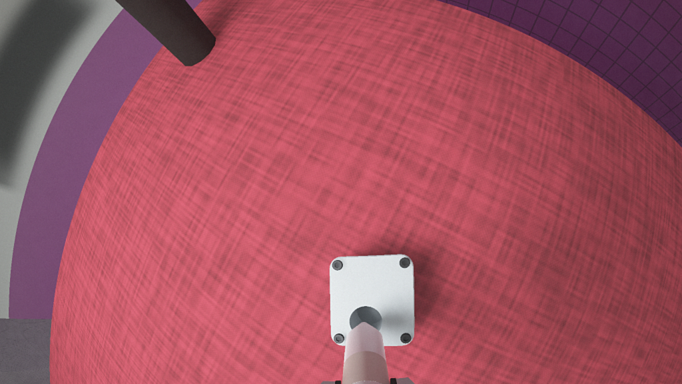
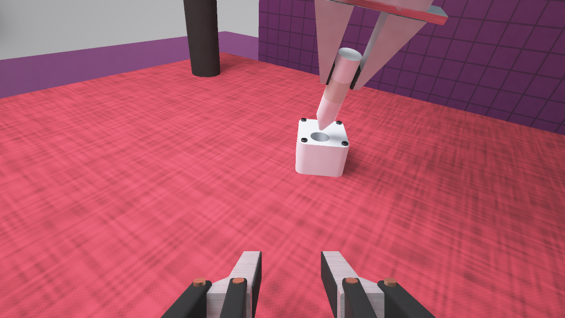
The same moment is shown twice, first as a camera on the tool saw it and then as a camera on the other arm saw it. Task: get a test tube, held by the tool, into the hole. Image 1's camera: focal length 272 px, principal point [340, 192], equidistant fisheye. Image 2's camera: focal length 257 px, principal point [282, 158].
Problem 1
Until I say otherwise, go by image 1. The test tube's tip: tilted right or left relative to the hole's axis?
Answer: left
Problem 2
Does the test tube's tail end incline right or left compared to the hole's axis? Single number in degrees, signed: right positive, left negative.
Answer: 7
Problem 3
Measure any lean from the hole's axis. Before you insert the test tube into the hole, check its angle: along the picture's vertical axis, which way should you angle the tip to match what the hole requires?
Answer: Down
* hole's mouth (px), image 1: [365, 321]
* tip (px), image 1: [363, 325]
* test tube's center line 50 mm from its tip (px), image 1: [365, 378]
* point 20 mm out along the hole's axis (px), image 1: [362, 329]
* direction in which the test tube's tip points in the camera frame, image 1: [0.06, -0.02, 1.00]
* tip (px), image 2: [321, 128]
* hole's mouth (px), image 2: [319, 136]
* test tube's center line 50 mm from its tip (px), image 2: [336, 89]
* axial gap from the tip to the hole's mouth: 10 mm
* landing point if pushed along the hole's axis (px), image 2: [319, 136]
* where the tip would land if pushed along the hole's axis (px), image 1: [365, 321]
